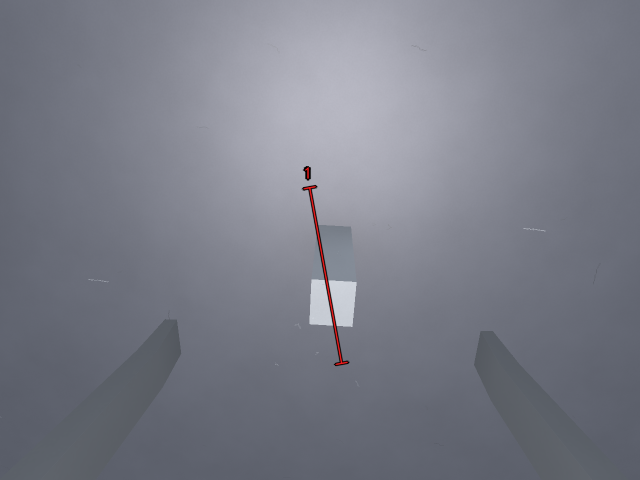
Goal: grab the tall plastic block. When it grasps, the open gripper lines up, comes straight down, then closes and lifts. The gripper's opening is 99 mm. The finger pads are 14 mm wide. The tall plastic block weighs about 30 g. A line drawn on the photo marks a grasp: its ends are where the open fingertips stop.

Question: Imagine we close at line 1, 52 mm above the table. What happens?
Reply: It's held firmly, and lifts cleanly.
